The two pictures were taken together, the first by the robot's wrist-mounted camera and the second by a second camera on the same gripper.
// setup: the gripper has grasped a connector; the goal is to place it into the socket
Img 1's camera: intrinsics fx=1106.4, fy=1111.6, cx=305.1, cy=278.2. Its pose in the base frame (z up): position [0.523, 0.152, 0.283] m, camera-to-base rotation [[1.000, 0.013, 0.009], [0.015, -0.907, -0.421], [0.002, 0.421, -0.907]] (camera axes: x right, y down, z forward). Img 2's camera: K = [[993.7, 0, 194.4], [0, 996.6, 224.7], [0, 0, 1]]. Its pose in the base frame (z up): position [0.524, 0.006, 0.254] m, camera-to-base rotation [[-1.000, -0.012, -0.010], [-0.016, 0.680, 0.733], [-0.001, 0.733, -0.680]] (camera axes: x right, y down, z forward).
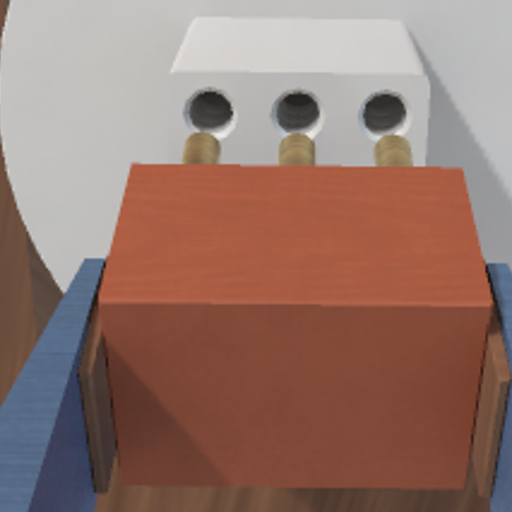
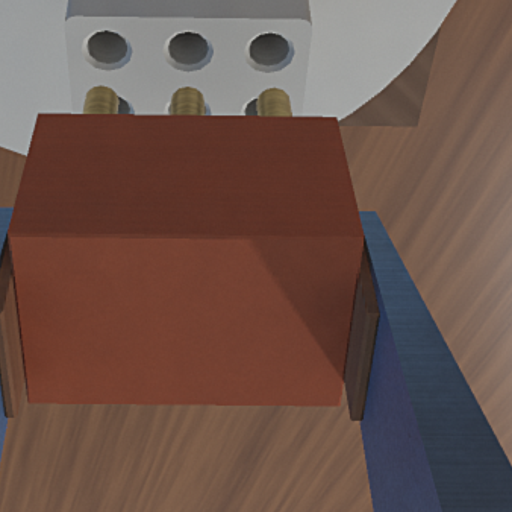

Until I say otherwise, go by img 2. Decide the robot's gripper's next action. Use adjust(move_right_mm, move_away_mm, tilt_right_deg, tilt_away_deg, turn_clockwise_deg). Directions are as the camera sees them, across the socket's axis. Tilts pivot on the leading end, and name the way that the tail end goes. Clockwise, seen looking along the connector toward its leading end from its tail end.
adjust(0.0, 0.2, 0, 11, 0)
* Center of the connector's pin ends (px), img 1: x=296, y=190
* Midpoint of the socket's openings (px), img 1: x=297, y=157
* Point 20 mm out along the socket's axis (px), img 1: x=296, y=209
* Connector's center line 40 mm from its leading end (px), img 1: x=294, y=400
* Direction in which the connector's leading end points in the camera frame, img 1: [0.00, -0.59, 0.81]
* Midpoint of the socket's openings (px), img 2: x=187, y=83
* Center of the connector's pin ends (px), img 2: x=187, y=138
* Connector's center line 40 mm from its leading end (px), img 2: x=185, y=326
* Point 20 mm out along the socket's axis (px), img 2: x=186, y=175
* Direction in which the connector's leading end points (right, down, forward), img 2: [0.00, -0.59, 0.81]
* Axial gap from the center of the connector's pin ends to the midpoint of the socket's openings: 12.7 mm
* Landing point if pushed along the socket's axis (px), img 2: x=187, y=82
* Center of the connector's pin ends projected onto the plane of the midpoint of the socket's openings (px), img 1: x=297, y=158
